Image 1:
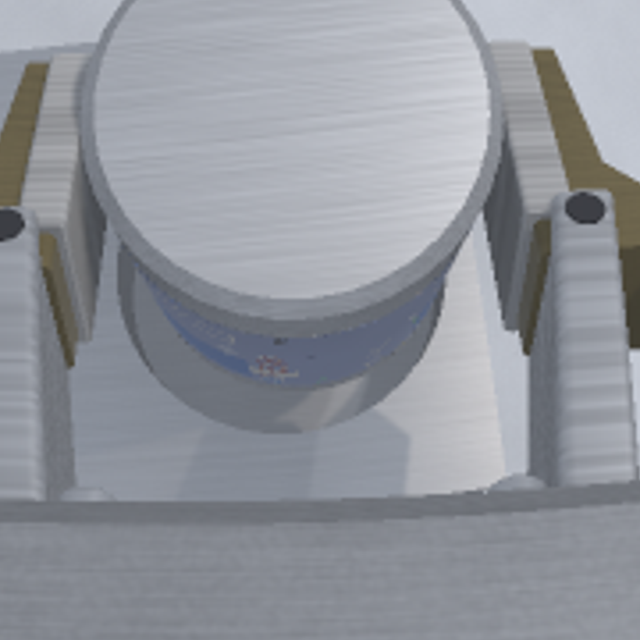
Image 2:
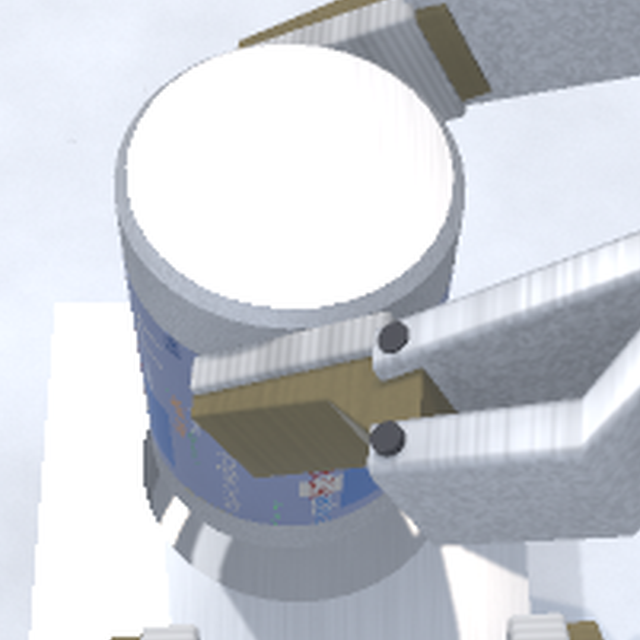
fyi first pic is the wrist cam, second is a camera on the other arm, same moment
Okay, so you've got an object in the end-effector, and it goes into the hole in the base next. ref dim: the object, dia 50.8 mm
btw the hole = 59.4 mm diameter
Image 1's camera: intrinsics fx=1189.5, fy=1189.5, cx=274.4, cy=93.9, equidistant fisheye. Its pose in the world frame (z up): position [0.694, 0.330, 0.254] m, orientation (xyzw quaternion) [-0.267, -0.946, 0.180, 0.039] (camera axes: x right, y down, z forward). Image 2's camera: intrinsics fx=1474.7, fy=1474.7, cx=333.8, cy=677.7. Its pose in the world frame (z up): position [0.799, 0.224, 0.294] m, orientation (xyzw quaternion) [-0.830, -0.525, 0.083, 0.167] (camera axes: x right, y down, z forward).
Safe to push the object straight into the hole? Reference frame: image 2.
Yes. It's lined up and straight, so guide it straight in.
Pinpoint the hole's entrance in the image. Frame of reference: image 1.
(281, 269)
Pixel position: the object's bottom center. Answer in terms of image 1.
(295, 248)
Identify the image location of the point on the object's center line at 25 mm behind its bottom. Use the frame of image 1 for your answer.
(294, 210)
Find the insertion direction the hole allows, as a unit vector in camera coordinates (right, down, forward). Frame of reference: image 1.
[0.02, 0.36, 0.93]
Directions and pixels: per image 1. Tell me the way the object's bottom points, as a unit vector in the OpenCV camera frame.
[0.02, 0.36, 0.93]
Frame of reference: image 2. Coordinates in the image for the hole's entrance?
(296, 461)
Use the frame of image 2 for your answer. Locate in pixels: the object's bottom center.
(286, 431)
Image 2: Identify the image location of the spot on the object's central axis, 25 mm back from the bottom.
(287, 356)
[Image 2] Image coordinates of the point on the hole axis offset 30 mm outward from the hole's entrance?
(299, 374)
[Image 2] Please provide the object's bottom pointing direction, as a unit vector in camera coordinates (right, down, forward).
[-0.04, 0.36, 0.93]
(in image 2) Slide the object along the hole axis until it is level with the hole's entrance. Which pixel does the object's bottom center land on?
(286, 447)
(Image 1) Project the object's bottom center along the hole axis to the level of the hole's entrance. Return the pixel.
(295, 256)
